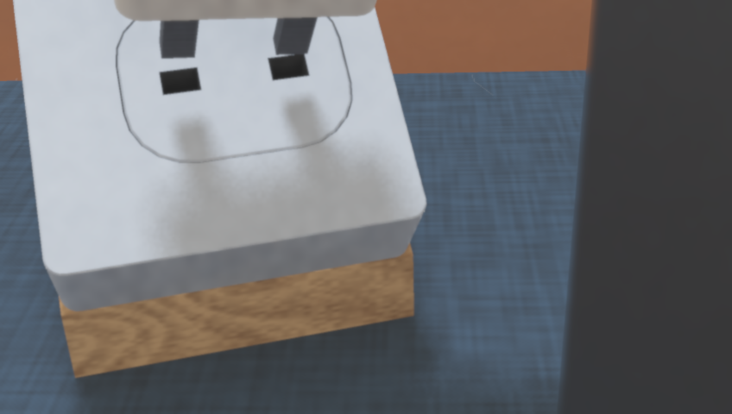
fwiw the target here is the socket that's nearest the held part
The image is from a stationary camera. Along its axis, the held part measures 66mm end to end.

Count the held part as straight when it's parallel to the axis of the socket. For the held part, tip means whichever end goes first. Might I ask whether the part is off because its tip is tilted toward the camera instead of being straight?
Yes
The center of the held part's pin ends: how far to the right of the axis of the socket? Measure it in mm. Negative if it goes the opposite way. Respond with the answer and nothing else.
-0.3
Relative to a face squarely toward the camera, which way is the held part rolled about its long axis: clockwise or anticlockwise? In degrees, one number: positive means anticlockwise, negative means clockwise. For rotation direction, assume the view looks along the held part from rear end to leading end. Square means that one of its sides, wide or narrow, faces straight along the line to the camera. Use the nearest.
15
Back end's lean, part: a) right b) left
a
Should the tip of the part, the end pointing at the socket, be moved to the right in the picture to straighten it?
Yes
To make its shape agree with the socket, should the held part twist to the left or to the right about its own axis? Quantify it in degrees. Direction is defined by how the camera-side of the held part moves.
3 degrees right
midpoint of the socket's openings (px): (235, 73)
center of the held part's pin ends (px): (234, 49)
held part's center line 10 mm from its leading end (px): (239, 17)
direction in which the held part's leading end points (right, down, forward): [-0.21, 0.46, 0.86]
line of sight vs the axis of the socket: 30 degrees
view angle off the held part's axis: 37 degrees
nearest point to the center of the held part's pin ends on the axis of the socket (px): (235, 50)
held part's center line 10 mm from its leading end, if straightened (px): (234, 20)
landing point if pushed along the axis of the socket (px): (233, 73)
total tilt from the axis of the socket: 7 degrees
